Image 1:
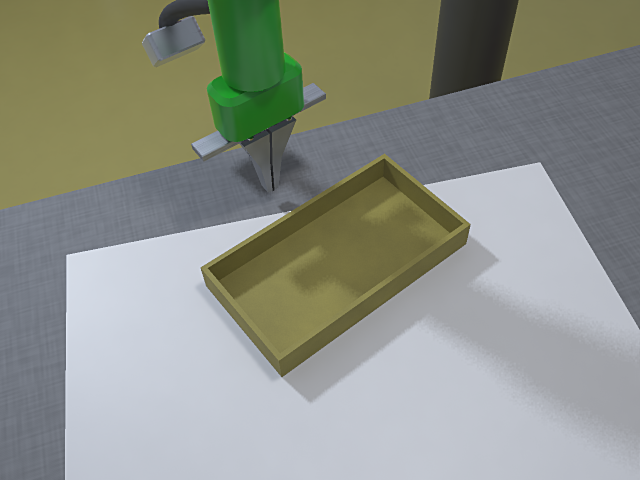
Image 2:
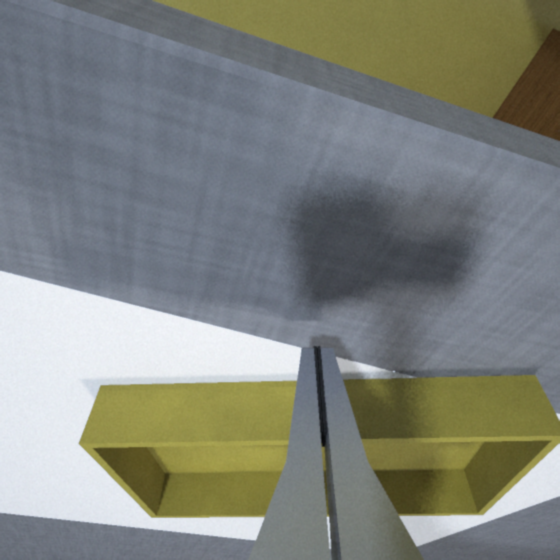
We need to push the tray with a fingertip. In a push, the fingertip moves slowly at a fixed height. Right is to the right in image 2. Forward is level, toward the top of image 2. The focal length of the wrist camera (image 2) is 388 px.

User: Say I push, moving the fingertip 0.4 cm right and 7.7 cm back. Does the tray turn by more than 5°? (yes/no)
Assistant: no
